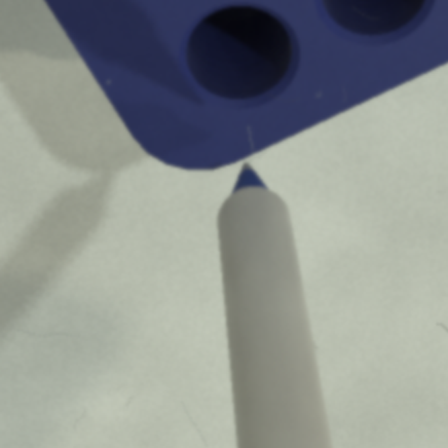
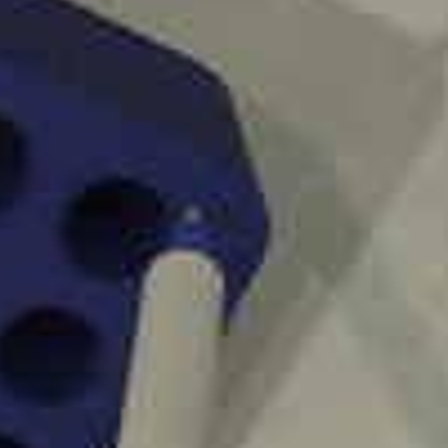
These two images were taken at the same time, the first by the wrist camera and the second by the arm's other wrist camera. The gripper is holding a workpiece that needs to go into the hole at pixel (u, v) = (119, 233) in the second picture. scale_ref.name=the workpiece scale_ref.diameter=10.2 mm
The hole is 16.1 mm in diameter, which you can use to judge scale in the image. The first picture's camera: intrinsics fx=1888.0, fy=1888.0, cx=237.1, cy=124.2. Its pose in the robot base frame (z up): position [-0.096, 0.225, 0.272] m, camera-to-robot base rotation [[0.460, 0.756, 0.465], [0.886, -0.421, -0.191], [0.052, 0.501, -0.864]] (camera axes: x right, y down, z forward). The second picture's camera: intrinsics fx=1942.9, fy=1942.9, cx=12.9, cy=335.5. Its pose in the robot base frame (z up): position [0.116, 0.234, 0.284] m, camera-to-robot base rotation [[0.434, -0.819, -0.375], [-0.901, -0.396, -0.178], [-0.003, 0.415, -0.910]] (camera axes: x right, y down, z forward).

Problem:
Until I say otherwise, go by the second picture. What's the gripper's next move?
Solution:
Swing the workpiece's rear end 8.7 deg right and 4.6 deg closer to the camera, pivoting on its leading end. Move the workpiece 10.8 mm left and 5.7 mm farther from the camera. Then slide it straight in.
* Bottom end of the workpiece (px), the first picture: [246, 165]
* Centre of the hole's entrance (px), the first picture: [239, 56]
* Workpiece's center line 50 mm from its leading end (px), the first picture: [266, 312]
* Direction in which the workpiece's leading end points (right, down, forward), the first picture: [-0.05, -0.35, 0.94]
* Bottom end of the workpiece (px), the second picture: [193, 211]
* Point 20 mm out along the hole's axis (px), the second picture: [126, 287]
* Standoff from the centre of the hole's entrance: 11.5 mm
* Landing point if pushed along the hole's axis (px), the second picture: [187, 183]
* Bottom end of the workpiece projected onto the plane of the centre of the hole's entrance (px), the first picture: [242, 126]
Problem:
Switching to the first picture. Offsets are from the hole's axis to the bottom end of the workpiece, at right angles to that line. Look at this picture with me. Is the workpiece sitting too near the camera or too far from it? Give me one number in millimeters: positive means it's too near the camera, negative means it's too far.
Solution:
-12.2 mm
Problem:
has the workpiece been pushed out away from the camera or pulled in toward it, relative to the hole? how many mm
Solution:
pushed out away from the camera, 12.2 mm
